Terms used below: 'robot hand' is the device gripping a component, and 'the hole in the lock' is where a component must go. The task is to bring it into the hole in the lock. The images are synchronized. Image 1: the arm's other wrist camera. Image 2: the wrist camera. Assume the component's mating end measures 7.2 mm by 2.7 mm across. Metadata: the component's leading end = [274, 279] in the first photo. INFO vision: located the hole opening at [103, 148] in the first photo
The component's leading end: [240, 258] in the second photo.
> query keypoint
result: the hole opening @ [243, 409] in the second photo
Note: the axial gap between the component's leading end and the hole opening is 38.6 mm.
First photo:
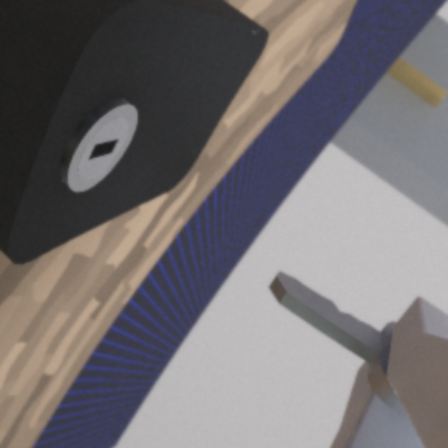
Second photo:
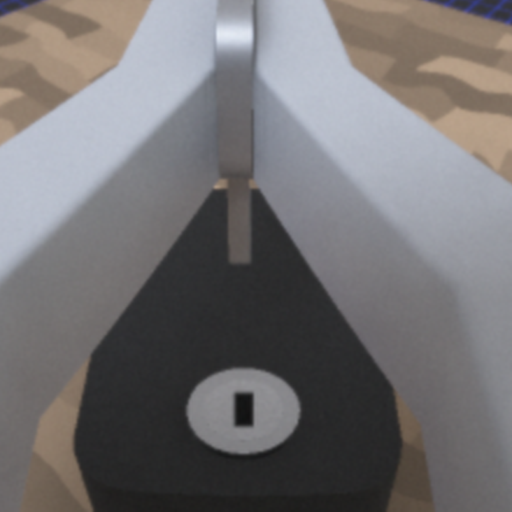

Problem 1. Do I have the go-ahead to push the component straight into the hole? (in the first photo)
Yes. It's lined up and straight, so push it straight in.
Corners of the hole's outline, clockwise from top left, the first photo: [94, 144], [118, 138], [111, 153], [87, 159]
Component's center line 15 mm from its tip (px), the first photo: [347, 328]
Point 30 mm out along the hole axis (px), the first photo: [232, 250]
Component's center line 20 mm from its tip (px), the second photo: [238, 147]
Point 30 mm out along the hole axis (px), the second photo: [241, 298]
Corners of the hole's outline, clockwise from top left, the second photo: [234, 391], [253, 392], [253, 427], [233, 427]
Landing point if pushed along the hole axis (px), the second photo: [242, 409]
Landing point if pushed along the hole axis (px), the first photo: [104, 148]
